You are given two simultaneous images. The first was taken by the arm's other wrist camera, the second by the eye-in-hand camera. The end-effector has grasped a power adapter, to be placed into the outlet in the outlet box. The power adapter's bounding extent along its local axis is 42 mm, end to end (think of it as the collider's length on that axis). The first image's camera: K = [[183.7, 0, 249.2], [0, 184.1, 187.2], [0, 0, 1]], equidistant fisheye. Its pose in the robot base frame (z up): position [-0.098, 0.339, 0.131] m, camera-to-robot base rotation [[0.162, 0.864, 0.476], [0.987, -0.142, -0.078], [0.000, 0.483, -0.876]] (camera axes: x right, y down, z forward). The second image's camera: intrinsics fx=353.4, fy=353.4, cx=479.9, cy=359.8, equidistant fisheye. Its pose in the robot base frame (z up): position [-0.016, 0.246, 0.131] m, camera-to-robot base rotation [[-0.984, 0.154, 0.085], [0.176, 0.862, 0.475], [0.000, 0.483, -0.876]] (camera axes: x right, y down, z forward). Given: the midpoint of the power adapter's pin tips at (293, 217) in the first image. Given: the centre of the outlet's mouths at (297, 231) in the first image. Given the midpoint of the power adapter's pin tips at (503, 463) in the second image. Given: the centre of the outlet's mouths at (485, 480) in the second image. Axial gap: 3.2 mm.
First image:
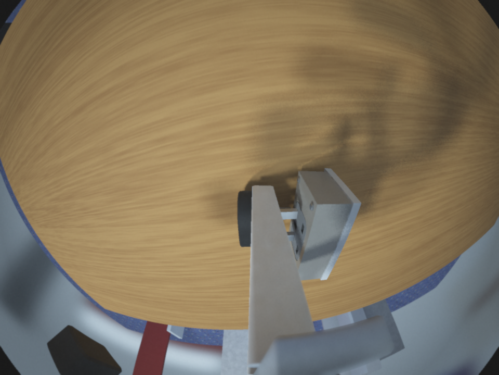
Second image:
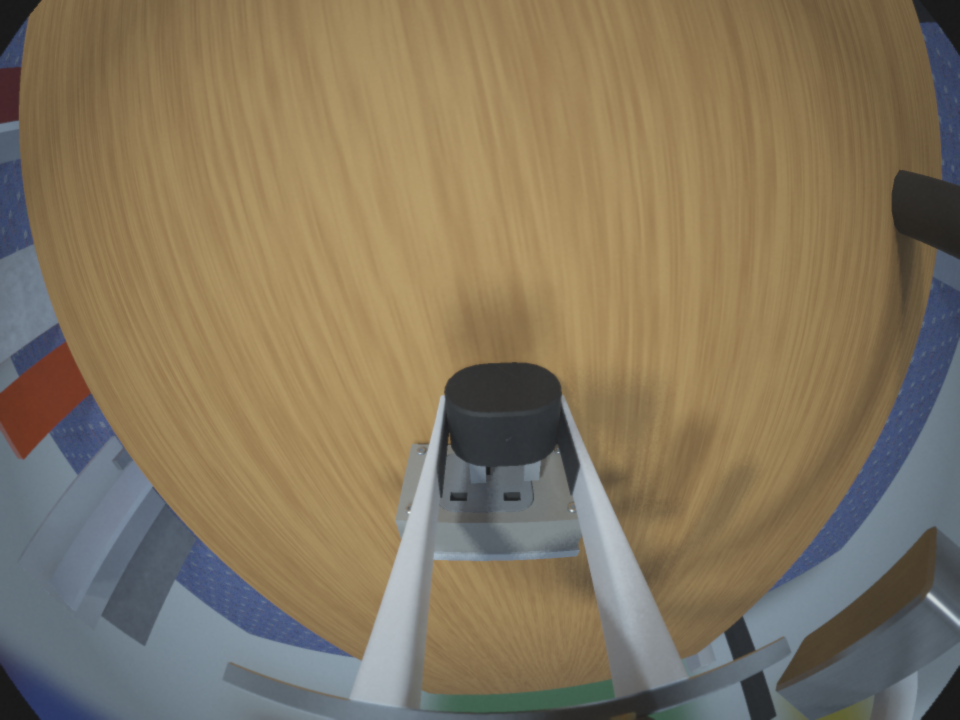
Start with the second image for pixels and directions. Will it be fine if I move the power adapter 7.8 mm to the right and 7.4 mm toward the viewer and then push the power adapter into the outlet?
No. That move goes the wrong way. Tilt the power adapter's back end 2.7° to the right, pivoting on its leading end. Move the power adapter 7.8 mm to the left and 7.4 mm toward the viewer. Then guide it straight in.
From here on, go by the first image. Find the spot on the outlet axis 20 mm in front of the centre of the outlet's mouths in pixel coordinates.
(271, 231)
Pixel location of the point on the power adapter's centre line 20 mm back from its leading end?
(267, 218)
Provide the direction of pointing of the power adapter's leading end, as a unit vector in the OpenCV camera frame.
[1.00, -0.03, -0.02]
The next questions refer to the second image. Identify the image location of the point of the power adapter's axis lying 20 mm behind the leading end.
(503, 429)
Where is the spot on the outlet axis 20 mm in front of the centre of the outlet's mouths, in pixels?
(485, 446)
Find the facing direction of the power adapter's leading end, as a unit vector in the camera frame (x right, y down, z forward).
[0.05, 0.87, 0.48]
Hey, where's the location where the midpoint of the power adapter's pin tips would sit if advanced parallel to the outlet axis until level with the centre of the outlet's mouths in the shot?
(503, 468)
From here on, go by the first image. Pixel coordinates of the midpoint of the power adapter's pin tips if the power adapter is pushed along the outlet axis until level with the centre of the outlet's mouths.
(297, 217)
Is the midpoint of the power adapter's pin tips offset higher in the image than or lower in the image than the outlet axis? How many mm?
10.8 mm higher
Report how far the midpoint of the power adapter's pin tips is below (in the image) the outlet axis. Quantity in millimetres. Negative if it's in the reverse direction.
-10.8
